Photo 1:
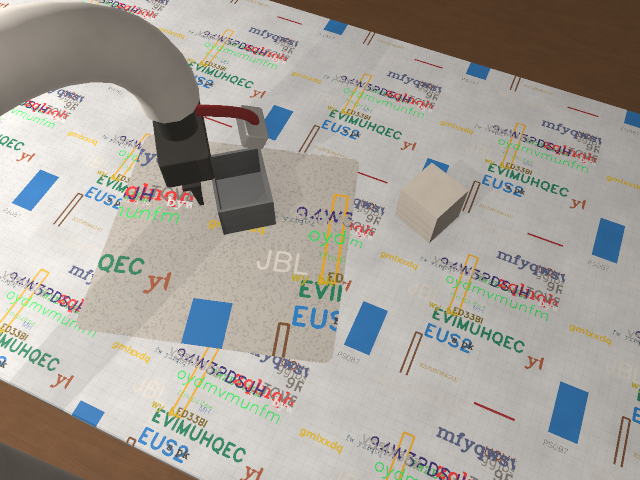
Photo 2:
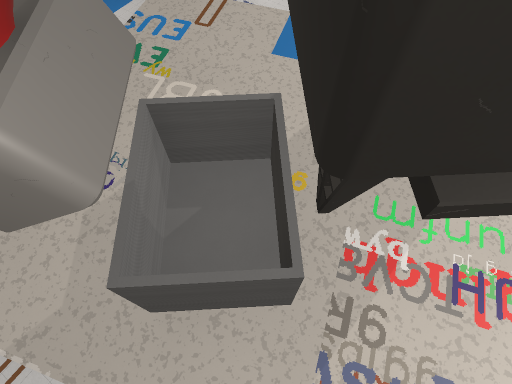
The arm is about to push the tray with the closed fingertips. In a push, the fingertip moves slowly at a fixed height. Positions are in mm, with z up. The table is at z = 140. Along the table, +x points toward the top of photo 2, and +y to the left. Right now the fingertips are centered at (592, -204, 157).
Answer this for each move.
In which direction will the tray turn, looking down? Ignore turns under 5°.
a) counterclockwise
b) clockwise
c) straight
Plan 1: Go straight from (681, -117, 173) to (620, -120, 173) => a
